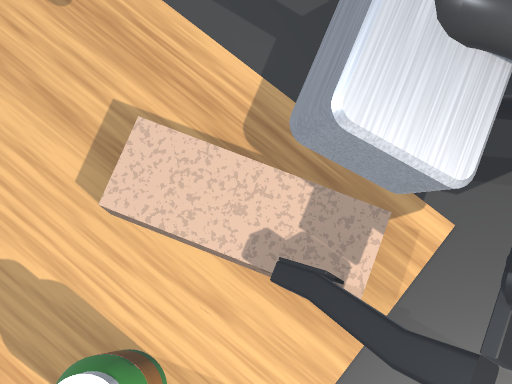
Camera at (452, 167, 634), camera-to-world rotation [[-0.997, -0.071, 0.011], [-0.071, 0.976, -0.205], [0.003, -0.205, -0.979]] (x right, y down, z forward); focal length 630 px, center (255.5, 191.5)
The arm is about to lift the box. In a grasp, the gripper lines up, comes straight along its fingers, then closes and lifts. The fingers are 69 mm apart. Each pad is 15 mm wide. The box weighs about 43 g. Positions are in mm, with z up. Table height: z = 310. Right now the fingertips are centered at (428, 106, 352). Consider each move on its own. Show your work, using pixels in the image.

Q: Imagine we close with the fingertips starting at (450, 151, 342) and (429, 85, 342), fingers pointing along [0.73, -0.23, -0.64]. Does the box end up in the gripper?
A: Open fingertips: (260, 289) and (314, 154)
Their height above the table: 32 mm
Way in: clear.
The fingers overlap it by 1 mm from their tips.
They meet a corner or a slope.
That's too steep for friction to hold.
Answer: No

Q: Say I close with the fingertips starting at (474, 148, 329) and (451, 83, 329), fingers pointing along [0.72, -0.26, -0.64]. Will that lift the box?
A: Open fingertips: (210, 280) and (268, 152)
Their height above the table: 19 mm
Way in: clear.
The fingers overlap it by 21 mm from their tips.
Width at the pads: 47 mm
Once gripped, the pads press on it head-on.
Weight: about 43 g
Center of mass: (245, 213)
The pads can hold that.
Answer: Yes
